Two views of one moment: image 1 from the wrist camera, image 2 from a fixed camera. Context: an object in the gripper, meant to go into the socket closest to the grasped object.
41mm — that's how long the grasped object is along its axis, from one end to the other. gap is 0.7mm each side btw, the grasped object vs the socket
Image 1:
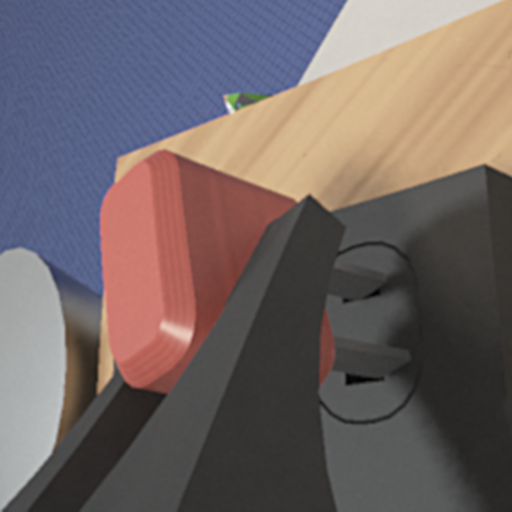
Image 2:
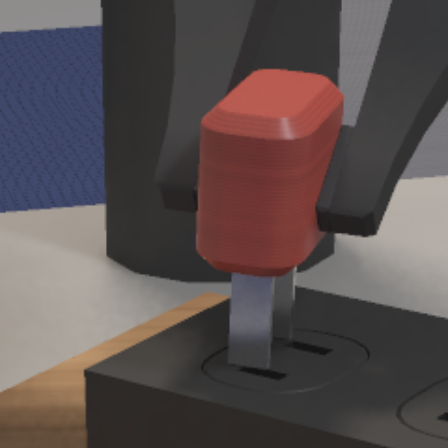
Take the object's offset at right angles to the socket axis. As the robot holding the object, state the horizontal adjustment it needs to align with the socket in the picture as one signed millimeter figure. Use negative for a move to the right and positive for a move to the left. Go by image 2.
-4 mm
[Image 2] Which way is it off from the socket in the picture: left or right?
Left
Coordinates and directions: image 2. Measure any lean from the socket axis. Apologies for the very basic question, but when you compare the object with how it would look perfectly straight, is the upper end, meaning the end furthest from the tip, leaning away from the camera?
No
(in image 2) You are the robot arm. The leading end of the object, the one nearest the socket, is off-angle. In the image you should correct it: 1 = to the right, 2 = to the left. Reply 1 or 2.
1
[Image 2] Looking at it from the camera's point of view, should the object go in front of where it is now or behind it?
front
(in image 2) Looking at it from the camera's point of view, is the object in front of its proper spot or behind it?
behind
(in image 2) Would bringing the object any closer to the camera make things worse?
No
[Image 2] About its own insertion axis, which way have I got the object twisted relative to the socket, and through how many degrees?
Counterclockwise, through 18 degrees.
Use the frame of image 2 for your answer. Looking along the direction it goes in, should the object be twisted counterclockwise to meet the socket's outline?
No.
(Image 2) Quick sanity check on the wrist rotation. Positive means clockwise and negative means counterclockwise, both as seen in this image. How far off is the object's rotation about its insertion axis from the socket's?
-18°
